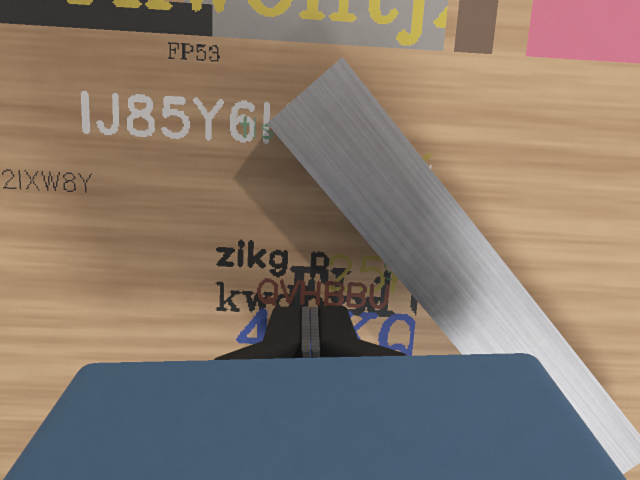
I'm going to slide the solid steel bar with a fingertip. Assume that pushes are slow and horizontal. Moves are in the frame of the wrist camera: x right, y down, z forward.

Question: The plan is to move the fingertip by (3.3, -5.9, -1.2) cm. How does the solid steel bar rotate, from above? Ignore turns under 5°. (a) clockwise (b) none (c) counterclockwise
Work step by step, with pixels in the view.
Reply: The push goes from (310, 334) to (417, 147).
In the view, it goes mostly up.
The center of mass is at (466, 290). Projected to the push's height, it's at (462, 287).
The push's line passes left of the center of mass.
Pushing up, left of the center of mass, turns it clockwise.
Answer: a

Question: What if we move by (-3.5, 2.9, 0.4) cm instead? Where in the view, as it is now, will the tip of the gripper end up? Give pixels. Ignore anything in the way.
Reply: (206, 418)
